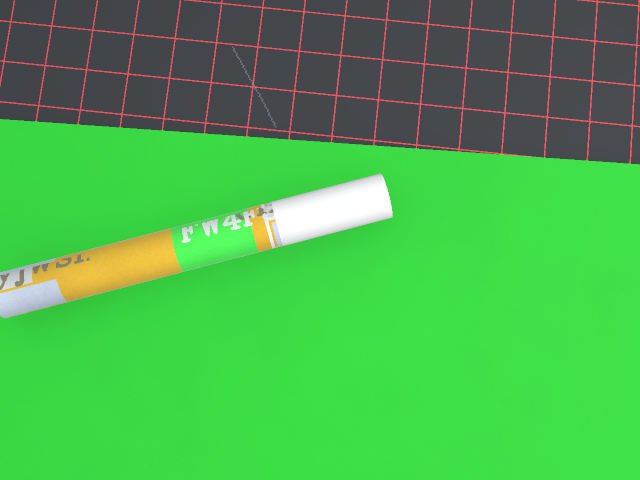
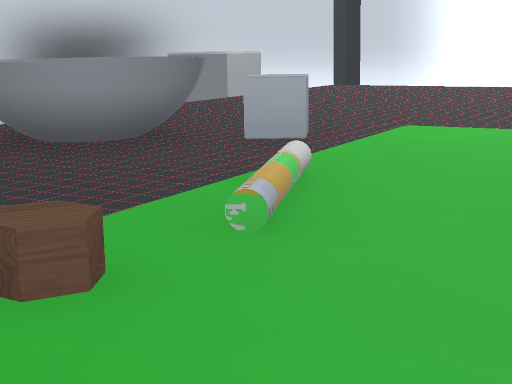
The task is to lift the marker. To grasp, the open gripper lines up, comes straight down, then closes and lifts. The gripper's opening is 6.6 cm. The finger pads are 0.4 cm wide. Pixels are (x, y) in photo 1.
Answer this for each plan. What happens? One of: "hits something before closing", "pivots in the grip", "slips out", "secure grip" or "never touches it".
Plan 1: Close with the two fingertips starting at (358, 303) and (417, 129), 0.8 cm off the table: slips out
